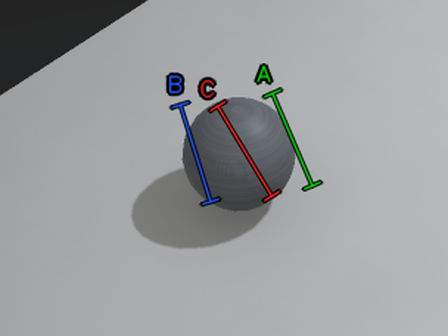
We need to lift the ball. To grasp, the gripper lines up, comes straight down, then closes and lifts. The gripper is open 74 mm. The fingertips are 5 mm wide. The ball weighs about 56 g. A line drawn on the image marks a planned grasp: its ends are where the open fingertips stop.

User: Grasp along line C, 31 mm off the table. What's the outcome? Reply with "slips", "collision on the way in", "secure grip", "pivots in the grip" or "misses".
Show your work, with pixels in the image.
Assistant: Open fingertips: (217, 106) and (271, 196)
Way in: clear.
The fingers overlap it by 25 mm from their tips.
Width at the pads: 55 mm
Once gripped, the pads press on it about 10° from head-on.
Weight: about 56 g
Center of mass: (239, 153), 2 mm horizontally from the middle of where it's gripped
The pads can hold that.
Answer: secure grip
